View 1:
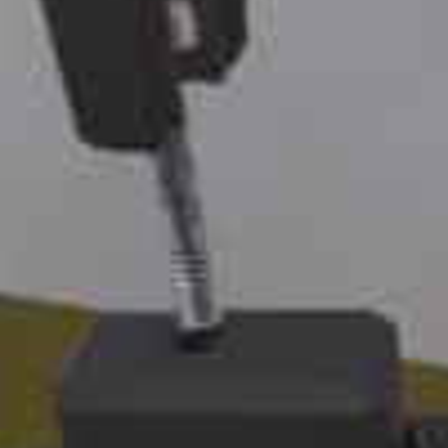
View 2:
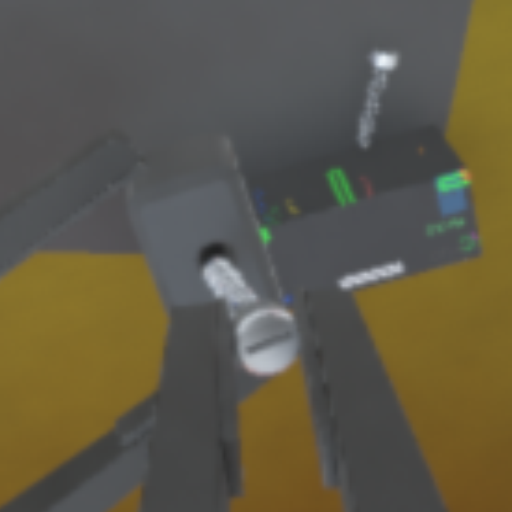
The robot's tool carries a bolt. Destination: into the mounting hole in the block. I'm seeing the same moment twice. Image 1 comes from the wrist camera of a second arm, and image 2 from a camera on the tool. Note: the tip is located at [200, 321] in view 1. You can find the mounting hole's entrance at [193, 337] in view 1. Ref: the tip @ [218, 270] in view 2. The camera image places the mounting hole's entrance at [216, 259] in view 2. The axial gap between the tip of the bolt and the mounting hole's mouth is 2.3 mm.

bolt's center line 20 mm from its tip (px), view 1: [170, 152]
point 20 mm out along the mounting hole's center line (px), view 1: [166, 180]
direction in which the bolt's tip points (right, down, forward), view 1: [0.18, 0.91, 0.37]
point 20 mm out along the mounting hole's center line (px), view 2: [225, 307]
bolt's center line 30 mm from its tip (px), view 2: [259, 329]
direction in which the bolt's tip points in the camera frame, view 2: [-0.13, -0.23, 0.96]
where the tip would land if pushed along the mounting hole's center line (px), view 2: [217, 265]
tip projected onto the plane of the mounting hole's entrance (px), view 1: [203, 338]

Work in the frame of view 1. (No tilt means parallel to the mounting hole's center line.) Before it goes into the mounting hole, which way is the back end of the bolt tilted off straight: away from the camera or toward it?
The back end is tilted 10° away from the camera.

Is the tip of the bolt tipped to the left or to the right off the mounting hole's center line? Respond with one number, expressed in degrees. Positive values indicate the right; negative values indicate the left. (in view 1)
0

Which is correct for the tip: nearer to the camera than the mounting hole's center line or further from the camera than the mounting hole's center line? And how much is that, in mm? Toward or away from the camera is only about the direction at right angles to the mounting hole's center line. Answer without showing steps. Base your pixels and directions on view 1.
nearer, 0.6 mm
